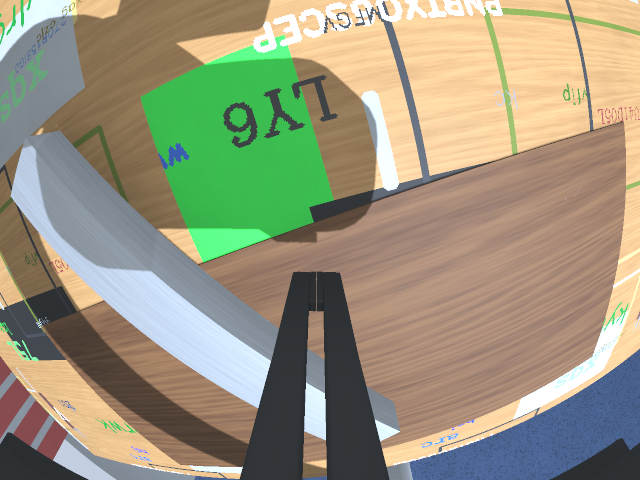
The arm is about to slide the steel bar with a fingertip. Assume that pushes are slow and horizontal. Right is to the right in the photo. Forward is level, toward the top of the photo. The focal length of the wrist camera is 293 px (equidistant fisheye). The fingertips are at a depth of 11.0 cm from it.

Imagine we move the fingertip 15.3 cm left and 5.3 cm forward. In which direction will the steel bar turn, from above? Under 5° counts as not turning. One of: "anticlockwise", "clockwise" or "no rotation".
anticlockwise
